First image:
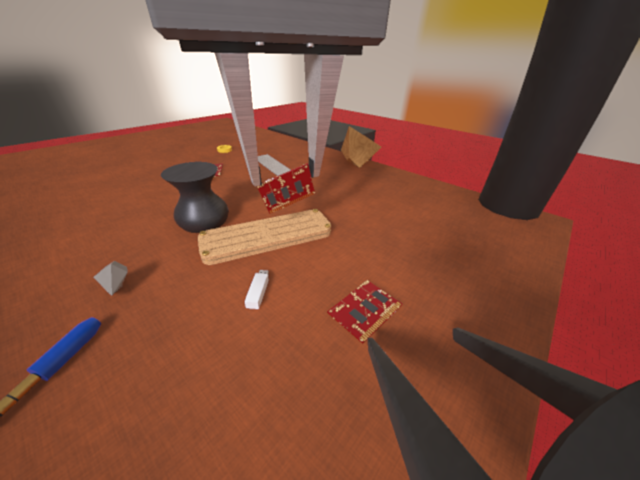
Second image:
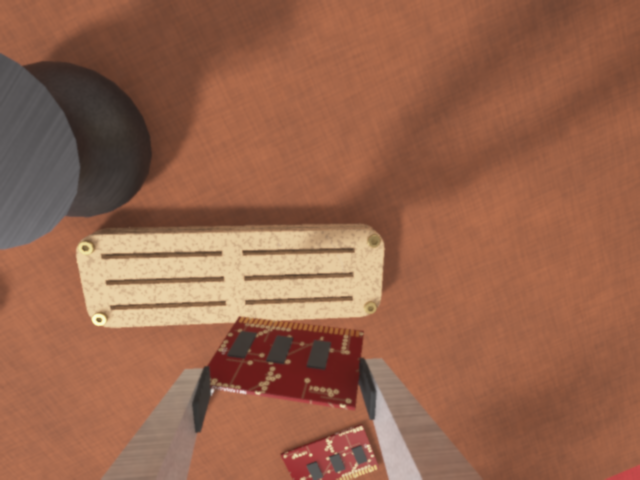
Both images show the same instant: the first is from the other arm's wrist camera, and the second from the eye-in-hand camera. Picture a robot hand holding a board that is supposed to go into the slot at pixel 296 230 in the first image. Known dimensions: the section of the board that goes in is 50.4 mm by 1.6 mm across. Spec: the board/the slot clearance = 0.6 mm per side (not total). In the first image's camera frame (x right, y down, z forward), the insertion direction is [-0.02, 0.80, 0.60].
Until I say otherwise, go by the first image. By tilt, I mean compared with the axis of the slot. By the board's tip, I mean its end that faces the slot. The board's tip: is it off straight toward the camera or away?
Away, by 12°.
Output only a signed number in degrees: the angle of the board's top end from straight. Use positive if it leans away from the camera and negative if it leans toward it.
-12
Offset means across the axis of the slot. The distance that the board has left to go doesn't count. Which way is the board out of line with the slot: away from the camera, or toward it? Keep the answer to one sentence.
It is out of line away from the camera.
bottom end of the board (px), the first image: (292, 203)
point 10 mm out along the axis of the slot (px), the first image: (296, 222)
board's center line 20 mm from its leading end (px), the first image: (287, 187)
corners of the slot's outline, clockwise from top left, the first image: (272, 234), (318, 224), (319, 226), (272, 236)
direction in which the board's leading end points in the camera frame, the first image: [0.18, 0.63, 0.76]
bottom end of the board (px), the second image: (299, 324)
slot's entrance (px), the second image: (299, 300)
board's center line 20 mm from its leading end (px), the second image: (286, 360)
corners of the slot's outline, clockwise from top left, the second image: (244, 299), (353, 295), (353, 300), (245, 305)
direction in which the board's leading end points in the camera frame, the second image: [0.18, -0.41, 0.90]
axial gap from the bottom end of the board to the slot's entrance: 30 mm
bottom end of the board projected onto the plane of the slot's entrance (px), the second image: (296, 291)
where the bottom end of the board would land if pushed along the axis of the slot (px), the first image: (293, 228)
